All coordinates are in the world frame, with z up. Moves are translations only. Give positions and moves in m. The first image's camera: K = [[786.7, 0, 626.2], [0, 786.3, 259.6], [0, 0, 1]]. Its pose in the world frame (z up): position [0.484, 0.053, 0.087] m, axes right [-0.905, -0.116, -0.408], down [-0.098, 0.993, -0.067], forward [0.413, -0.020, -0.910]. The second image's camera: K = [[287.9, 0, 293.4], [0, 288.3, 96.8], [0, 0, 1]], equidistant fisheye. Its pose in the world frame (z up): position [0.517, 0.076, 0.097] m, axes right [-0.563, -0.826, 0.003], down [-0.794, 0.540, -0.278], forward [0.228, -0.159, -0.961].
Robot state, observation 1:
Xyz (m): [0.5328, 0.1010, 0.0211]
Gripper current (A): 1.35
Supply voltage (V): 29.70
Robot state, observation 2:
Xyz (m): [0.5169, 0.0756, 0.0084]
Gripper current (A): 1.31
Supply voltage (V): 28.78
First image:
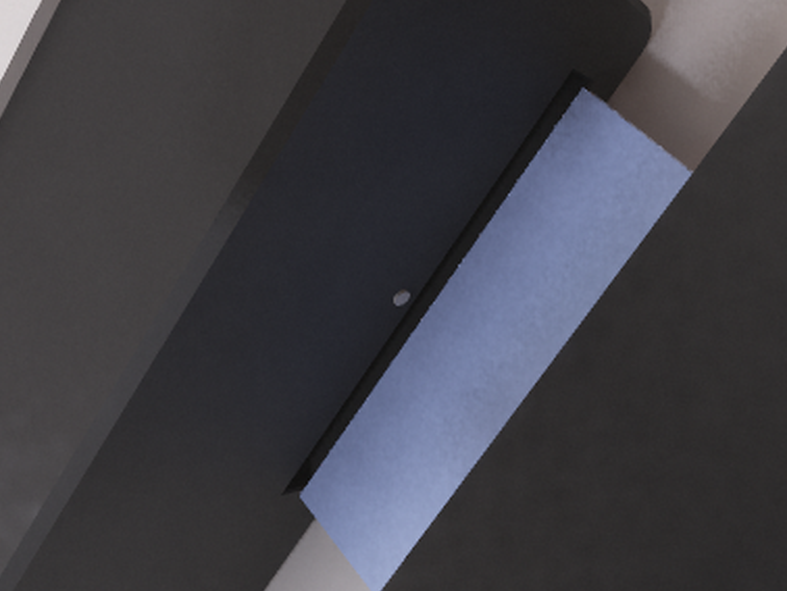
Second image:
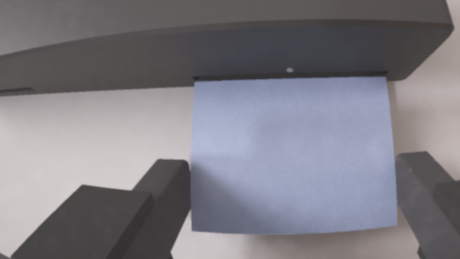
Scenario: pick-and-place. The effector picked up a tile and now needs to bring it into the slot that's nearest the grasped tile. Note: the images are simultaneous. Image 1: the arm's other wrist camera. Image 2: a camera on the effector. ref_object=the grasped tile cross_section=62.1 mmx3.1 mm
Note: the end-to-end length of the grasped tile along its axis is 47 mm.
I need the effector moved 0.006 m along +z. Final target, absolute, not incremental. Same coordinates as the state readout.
[0.5169, 0.0756, 0.0144]
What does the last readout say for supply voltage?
28.78 V
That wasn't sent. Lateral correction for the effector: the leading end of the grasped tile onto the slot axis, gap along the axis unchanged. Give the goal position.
[0.5169, 0.0756, 0.0086]
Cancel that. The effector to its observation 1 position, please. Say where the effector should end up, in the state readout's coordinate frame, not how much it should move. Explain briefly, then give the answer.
Now at [0.5169, 0.0756, 0.0084]
Move by [0.0159, 0.0254, 0.0127]
x: 0.5169 + 0.0159 = 0.5328
y: 0.0756 + 0.0254 = 0.1010
z: 0.0084 + 0.0127 = 0.0211
So: [0.5328, 0.1010, 0.0211]
